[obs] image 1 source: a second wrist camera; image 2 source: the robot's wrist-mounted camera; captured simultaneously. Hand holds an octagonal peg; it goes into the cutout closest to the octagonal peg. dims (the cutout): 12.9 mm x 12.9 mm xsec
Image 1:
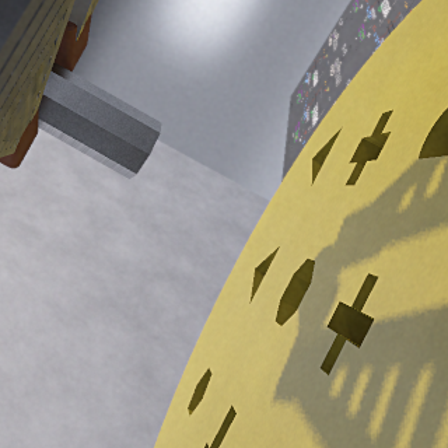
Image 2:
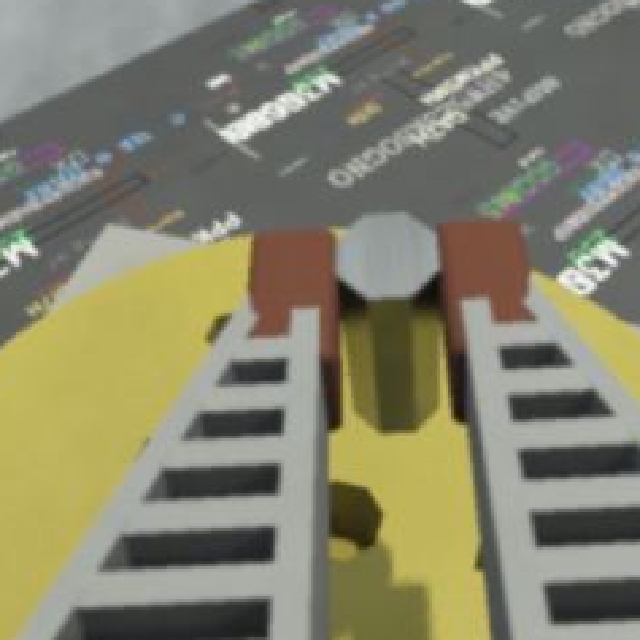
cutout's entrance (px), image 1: [294, 291]
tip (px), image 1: [145, 151]
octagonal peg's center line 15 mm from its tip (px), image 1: [75, 111]
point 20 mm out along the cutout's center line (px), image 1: [193, 234]
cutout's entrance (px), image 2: [339, 519]
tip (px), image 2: [395, 393]
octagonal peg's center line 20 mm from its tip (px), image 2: [390, 307]
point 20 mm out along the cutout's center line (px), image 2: [335, 439]
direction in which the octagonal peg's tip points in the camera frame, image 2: [0.05, 0.66, 0.75]
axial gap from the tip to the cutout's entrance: 34.9 mm
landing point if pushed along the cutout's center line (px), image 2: [394, 541]
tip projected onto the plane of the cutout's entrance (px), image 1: [320, 246]
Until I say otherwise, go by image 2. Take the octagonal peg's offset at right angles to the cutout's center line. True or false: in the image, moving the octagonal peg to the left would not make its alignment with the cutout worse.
True
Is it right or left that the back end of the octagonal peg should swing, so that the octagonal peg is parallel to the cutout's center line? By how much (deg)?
right, 2 degrees
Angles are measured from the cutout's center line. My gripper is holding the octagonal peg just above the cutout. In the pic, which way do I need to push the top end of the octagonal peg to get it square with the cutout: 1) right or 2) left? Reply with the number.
1
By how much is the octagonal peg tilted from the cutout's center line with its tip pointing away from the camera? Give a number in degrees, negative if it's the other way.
9
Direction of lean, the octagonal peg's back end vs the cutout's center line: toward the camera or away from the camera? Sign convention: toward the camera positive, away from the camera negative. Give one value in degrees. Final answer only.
9
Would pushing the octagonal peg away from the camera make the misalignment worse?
No
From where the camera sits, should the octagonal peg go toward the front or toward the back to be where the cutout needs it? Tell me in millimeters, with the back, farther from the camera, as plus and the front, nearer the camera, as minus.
+4.0 mm
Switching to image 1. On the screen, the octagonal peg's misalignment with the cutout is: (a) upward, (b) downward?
(a) upward
